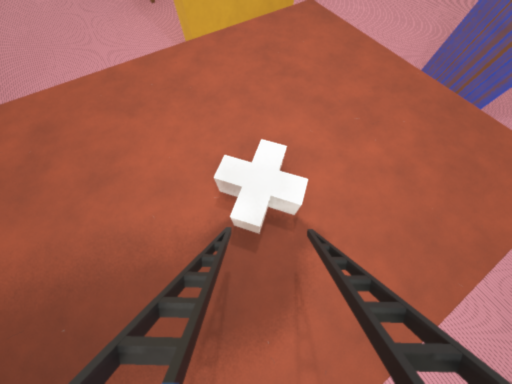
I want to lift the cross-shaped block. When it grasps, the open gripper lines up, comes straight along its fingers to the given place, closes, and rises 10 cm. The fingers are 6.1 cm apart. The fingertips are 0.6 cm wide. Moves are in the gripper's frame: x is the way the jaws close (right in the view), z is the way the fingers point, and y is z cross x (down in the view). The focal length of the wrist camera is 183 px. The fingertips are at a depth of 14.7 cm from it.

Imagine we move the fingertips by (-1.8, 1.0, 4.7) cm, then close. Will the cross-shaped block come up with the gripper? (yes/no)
yes

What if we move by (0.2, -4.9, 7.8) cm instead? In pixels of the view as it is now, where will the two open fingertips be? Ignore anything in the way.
(242, 164) and (294, 165)

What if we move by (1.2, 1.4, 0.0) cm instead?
(246, 246) and (320, 248)

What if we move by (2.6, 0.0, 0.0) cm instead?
(263, 231) and (339, 233)

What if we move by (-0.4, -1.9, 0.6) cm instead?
(226, 206) and (301, 207)

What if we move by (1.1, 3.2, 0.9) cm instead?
(245, 261) and (314, 262)

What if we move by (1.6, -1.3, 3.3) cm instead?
(252, 204) and (315, 206)

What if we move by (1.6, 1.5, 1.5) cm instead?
(252, 239) and (319, 241)

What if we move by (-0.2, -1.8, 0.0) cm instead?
(228, 209) and (305, 211)
